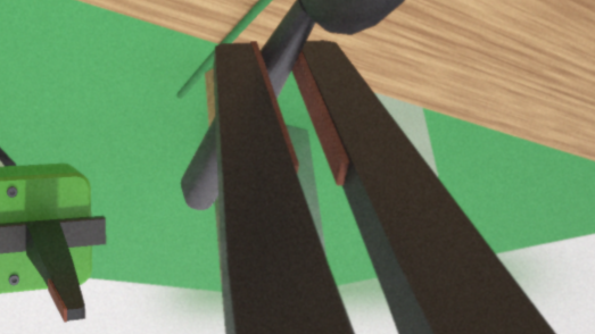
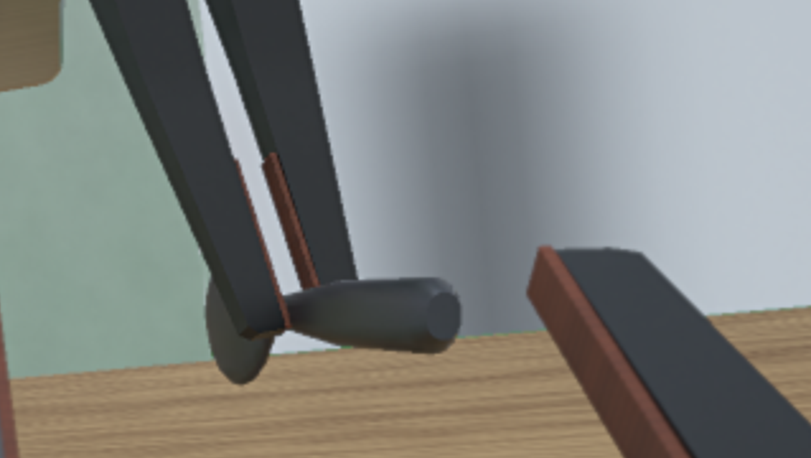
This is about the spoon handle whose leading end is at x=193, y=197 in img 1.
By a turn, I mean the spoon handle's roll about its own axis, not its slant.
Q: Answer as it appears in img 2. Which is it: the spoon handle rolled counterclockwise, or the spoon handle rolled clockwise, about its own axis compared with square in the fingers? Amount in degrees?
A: 9.9 deg clockwise
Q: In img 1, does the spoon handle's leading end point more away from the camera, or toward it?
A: away
